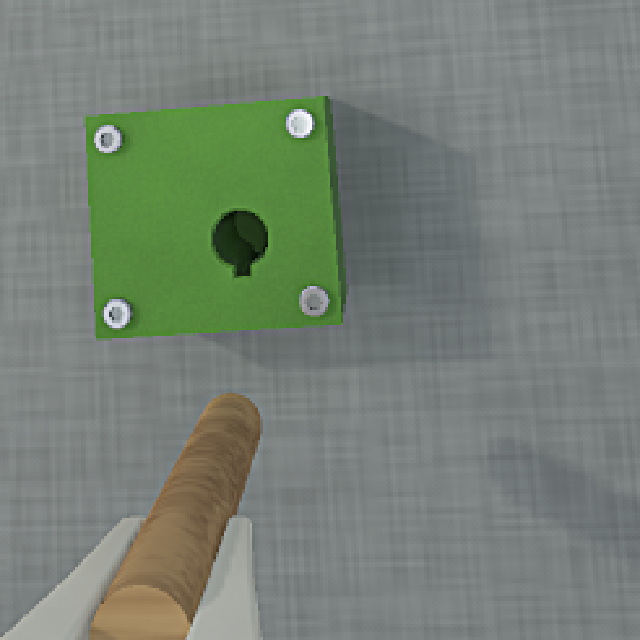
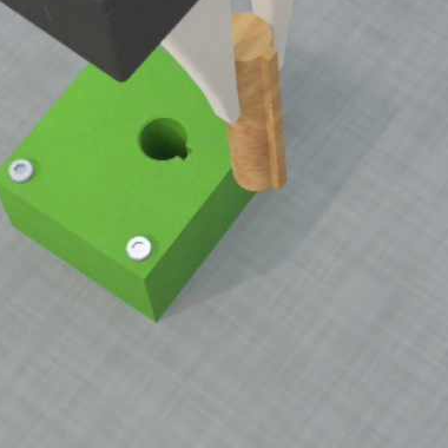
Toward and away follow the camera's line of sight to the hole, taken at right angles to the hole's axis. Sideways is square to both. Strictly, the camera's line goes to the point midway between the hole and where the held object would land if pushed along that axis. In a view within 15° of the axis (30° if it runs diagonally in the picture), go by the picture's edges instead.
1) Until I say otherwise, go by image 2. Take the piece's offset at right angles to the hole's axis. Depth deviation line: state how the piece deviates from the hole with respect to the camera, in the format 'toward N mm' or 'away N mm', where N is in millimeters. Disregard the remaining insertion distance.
toward 22.2 mm
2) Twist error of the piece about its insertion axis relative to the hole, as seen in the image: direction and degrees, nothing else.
clockwise 2°
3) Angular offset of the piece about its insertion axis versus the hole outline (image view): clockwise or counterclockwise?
clockwise
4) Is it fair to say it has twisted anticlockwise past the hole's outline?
No
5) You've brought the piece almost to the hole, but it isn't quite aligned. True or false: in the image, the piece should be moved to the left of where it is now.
True
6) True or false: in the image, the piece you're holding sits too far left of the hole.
False
